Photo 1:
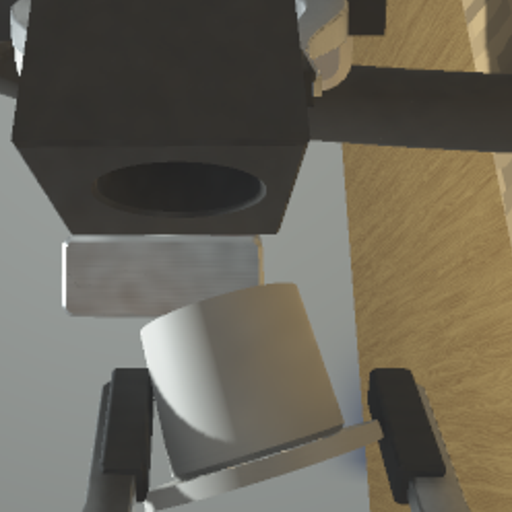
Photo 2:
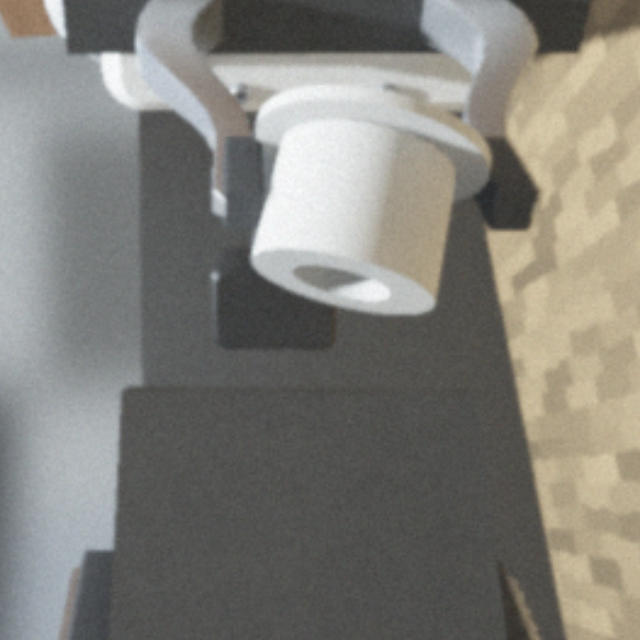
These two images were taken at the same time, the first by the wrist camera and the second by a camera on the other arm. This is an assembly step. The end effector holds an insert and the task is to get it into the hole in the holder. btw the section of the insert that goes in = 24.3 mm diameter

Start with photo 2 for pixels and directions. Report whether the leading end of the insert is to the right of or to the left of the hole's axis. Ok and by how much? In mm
6.8 mm right
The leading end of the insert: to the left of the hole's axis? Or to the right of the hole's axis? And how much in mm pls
6.8 mm right
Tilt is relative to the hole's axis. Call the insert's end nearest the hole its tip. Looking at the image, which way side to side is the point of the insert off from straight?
Left
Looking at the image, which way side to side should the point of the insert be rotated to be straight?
Right
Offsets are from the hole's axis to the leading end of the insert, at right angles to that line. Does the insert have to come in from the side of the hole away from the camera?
No
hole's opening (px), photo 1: (178, 192)
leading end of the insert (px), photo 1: (219, 310)
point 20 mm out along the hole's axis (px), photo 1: (178, 338)
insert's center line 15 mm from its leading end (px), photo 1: (251, 423)
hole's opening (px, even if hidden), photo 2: (294, 408)
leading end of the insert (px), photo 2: (340, 283)
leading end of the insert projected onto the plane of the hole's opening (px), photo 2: (347, 401)
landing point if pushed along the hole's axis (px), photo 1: (216, 210)
